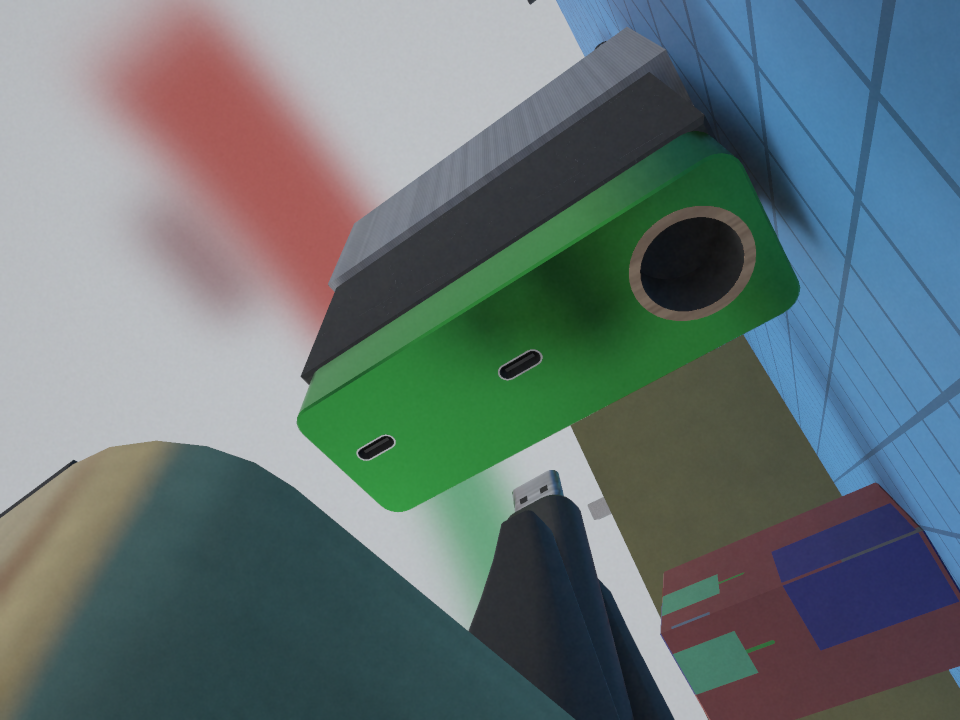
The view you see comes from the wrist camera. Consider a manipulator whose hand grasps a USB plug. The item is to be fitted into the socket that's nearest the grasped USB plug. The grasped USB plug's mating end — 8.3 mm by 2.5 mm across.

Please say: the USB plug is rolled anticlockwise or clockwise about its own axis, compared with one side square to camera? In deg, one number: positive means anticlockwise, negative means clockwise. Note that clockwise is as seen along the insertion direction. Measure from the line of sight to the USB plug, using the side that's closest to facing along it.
26
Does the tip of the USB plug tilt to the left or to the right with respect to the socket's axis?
left
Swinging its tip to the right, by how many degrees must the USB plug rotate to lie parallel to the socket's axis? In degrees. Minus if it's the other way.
4
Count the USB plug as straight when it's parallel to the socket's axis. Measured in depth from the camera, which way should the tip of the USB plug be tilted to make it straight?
Away from the camera
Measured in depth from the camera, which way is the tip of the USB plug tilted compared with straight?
Toward the camera
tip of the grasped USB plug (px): (535, 482)
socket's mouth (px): (520, 364)
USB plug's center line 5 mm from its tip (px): (539, 507)
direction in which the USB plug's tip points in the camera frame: [-0.07, -0.59, 0.81]
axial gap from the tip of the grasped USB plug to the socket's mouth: 33 mm
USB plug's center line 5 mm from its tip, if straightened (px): (537, 506)
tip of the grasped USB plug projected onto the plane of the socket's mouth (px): (522, 366)
